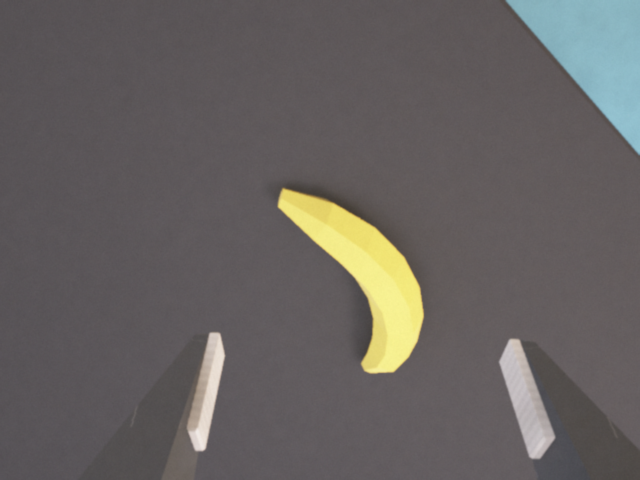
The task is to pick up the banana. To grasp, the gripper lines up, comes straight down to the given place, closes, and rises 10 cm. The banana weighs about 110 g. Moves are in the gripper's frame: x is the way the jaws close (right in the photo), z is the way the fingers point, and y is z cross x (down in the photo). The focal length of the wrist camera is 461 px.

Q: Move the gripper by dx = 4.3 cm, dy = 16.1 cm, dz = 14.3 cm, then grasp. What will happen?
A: It's held firmly, and lifts cleanly.

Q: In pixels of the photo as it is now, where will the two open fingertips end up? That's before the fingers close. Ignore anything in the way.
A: [348, 315] and [446, 317]

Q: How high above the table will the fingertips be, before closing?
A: 1.2 cm

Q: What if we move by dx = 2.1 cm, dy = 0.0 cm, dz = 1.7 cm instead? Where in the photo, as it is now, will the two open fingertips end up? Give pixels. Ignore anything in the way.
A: [309, 294] and [563, 299]

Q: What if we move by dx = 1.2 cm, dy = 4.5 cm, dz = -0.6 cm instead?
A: [278, 452] and [510, 457]

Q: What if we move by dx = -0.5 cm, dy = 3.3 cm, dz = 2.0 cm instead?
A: [232, 351] and [444, 356]

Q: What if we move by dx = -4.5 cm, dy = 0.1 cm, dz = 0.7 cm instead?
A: [55, 320] and [322, 325]

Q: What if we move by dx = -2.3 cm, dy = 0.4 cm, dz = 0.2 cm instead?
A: [137, 344] and [406, 350]

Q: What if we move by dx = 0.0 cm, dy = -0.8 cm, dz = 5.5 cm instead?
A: [249, 187] and [462, 191]

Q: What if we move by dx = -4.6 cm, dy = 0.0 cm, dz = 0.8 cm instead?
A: [53, 313] and [318, 318]
